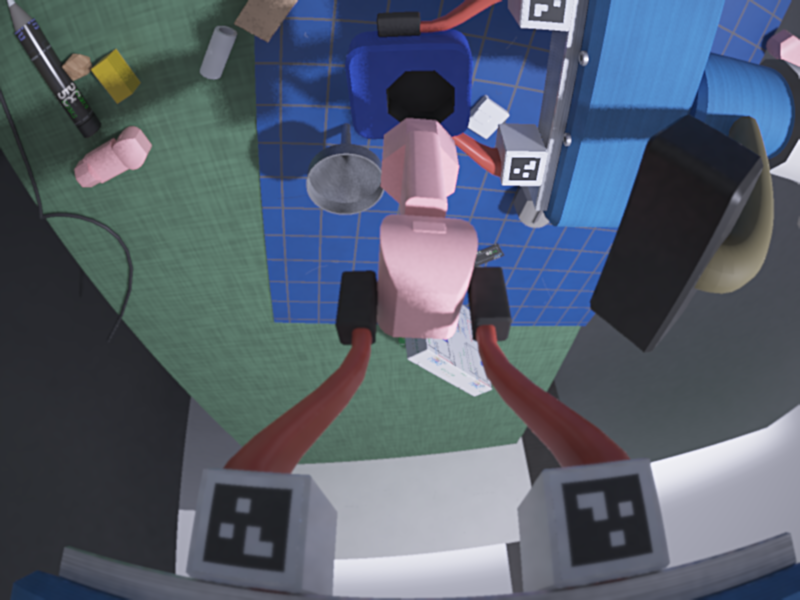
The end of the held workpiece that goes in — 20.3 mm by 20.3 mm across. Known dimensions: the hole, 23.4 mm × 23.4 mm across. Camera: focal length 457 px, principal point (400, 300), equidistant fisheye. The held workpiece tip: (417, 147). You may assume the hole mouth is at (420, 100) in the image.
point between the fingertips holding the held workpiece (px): (422, 279)
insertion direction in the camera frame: [0.01, -0.81, 0.59]
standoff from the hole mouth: 29 mm
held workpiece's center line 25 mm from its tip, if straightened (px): (419, 202)
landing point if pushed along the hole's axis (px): (416, 101)
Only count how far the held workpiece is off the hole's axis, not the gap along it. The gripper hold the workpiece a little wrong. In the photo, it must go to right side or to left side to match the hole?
Right side
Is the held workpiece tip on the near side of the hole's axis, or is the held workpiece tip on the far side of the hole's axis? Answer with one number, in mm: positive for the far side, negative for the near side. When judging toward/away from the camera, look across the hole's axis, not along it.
0
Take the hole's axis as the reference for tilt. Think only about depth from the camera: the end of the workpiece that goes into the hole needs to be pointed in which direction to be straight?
Toward the camera
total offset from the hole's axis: 2 mm
